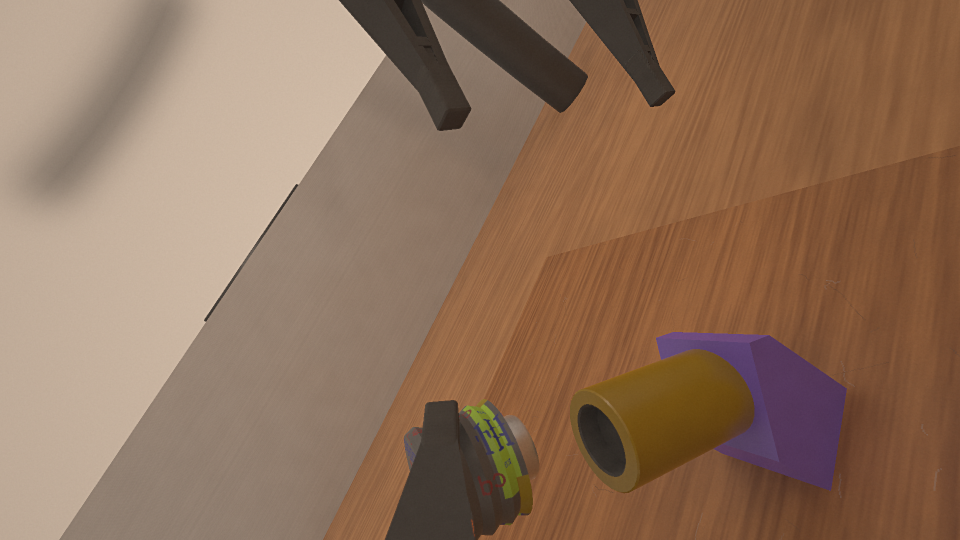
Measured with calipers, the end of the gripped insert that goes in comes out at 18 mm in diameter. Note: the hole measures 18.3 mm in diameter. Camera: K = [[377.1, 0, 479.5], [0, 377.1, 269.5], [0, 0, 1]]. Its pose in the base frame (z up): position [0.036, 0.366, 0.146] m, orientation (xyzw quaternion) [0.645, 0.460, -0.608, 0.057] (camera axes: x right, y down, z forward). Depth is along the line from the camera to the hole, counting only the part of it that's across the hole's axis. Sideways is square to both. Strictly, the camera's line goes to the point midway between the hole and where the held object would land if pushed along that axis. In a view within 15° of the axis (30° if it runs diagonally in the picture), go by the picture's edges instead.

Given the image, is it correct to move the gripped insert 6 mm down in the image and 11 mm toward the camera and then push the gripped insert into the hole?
No. Tilt the gripped insert's tail end 3° up in the image, pivoting on its leading end. Then make that move, and guide it straight in.

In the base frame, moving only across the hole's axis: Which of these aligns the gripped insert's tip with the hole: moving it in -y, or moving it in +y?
+y

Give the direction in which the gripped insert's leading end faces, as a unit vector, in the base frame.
[-0.57, 0.35, -0.74]

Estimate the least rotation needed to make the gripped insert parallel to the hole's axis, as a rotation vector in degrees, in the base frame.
[-1, -2, -1]
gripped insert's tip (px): (522, 444)
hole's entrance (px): (599, 439)
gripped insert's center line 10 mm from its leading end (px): (492, 459)
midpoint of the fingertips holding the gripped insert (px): (448, 471)
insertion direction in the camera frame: [0.91, -0.18, 0.37]
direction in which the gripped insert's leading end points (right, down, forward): [0.89, -0.22, 0.39]
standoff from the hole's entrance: 18 mm
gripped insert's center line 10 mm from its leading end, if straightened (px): (491, 457)
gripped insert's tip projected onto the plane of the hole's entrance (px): (572, 424)
